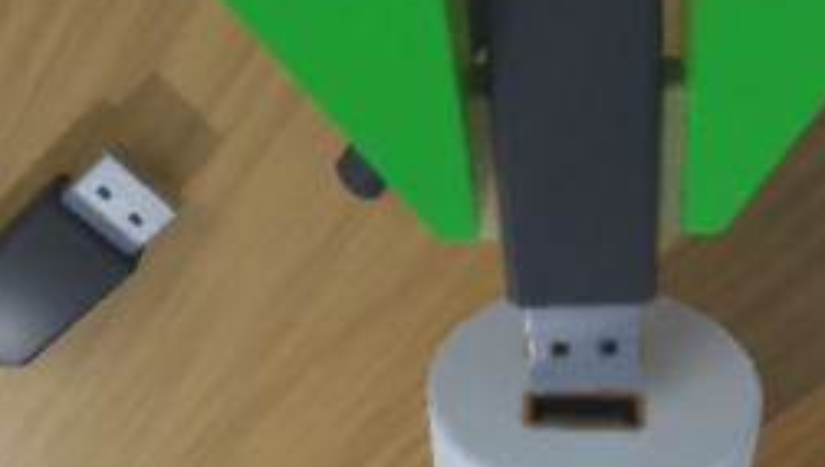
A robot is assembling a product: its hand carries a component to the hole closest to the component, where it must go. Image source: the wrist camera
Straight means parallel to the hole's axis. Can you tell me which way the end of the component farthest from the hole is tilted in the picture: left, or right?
Left
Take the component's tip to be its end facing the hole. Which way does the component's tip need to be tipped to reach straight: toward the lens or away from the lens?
Away from the lens, by 4°.
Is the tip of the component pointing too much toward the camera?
Yes
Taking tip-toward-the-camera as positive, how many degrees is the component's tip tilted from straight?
4 degrees
